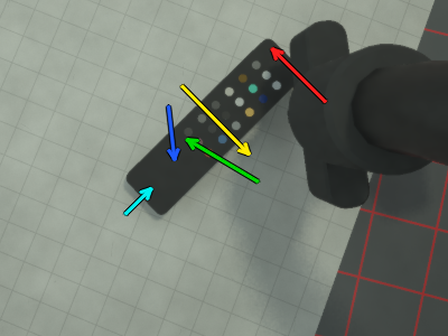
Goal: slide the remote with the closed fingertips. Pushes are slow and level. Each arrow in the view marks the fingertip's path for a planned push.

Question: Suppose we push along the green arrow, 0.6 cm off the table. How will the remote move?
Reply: It slides, and turns clockwise by about 25° (seen from above).
